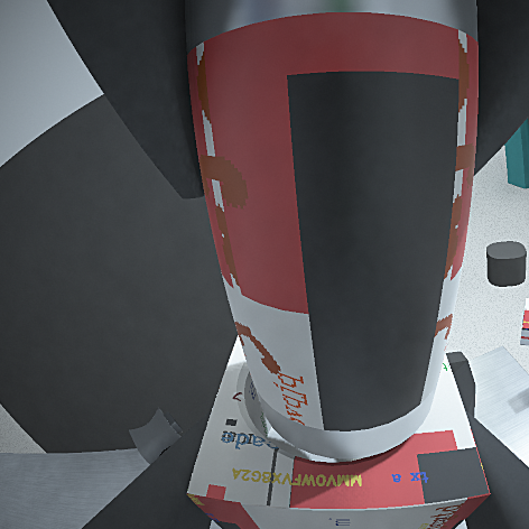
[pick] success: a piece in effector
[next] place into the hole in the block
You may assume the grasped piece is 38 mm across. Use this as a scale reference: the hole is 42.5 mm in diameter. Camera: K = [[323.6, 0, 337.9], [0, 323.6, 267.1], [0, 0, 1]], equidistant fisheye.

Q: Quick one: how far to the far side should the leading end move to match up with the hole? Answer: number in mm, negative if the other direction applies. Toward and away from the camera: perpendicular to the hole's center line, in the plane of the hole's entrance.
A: 3.9
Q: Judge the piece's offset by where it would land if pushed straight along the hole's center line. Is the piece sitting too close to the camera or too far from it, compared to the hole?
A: Too close
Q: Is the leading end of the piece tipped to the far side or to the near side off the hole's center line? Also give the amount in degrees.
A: 0°
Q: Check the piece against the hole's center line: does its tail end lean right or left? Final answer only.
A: left
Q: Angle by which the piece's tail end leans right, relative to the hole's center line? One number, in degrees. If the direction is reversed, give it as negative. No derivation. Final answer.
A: -2
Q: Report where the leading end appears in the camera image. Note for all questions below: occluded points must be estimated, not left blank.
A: (346, 387)
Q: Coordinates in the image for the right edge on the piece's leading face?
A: (422, 383)
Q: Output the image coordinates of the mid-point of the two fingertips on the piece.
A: (332, 175)
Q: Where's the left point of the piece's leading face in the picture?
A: (271, 387)
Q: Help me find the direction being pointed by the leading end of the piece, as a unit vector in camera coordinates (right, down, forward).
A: [0.04, 0.87, 0.49]
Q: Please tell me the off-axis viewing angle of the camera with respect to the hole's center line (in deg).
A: 41°
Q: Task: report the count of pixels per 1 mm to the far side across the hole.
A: 3.2
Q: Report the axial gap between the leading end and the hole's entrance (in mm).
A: 1.4 mm
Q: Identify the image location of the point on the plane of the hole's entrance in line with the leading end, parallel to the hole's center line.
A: (346, 391)
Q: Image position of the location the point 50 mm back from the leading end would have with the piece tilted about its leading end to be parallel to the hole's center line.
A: (351, 146)
